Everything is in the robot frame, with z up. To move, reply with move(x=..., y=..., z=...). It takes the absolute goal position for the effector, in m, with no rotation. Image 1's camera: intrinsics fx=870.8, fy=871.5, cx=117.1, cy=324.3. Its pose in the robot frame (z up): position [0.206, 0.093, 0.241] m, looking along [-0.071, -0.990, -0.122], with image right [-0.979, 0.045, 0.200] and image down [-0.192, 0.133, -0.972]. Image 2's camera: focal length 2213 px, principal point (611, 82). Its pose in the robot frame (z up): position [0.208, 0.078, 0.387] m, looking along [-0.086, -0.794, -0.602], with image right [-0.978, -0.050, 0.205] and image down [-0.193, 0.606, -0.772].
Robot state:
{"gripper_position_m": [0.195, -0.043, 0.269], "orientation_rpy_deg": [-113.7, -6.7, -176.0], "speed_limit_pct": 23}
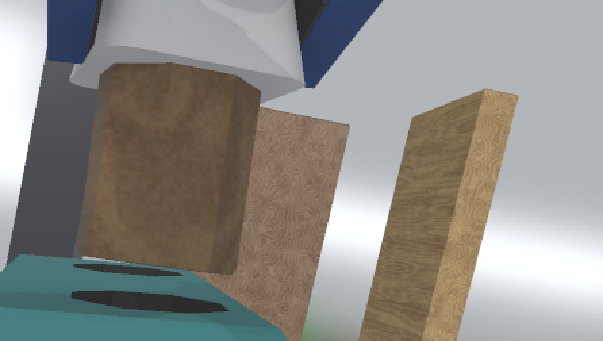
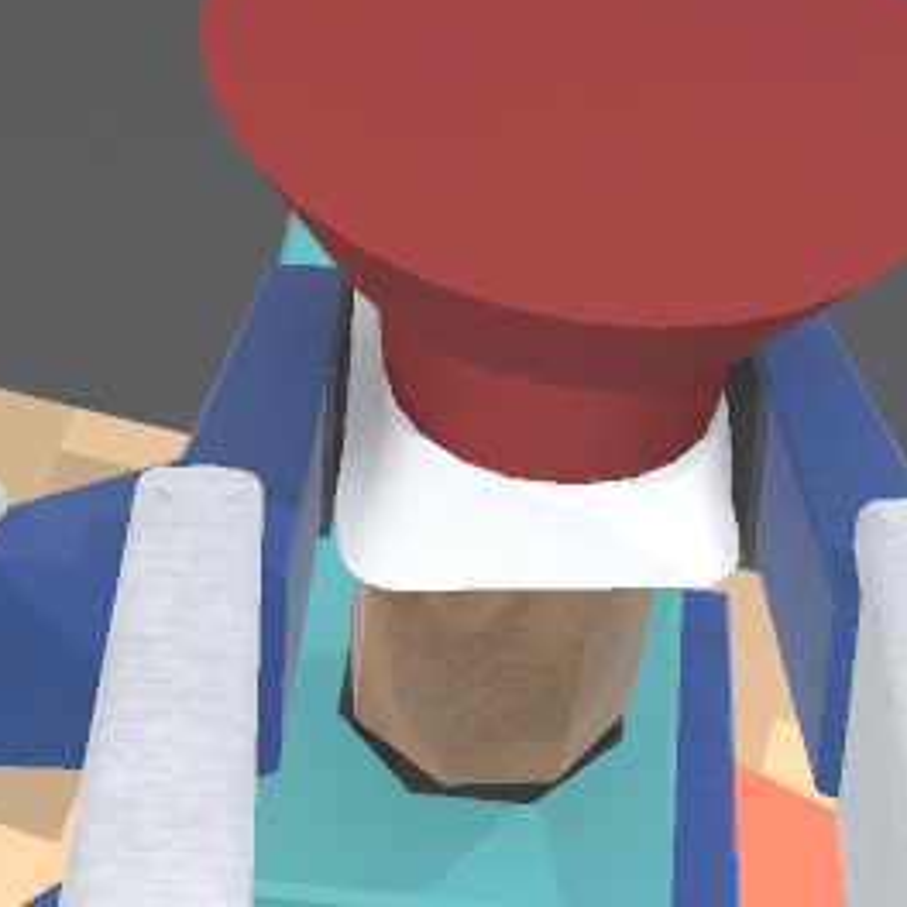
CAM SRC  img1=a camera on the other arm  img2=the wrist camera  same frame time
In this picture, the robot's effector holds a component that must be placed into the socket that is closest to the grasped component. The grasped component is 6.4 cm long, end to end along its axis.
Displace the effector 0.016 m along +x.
move(x=0.211, y=-0.043, z=0.269)
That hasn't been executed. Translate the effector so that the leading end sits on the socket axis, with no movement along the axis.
move(x=0.195, y=-0.047, z=0.269)
